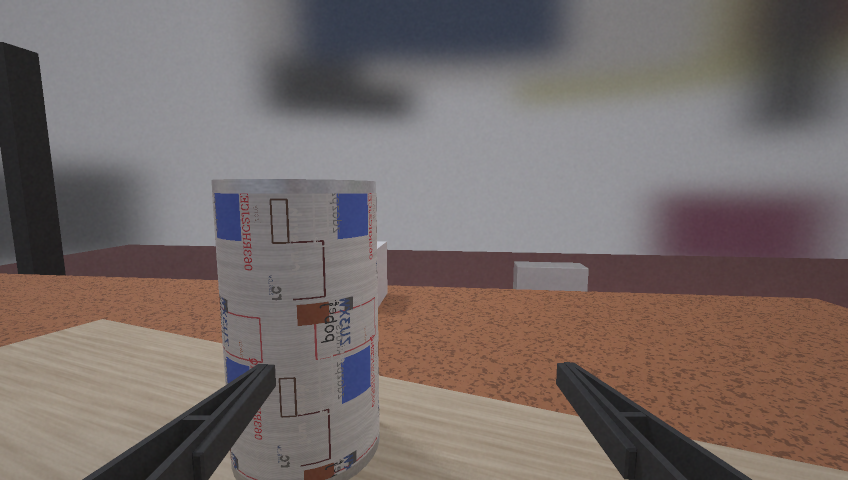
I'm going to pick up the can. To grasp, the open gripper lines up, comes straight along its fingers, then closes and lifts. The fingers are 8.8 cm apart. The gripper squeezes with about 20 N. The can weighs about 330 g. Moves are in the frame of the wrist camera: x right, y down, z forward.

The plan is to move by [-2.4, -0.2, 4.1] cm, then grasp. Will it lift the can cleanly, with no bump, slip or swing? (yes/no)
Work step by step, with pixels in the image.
Open fingertips: [257, 334] and [466, 333]
Their height above the table: 5.8 cm
Way in: a finger hits the can at [238, 343].
Answer: no
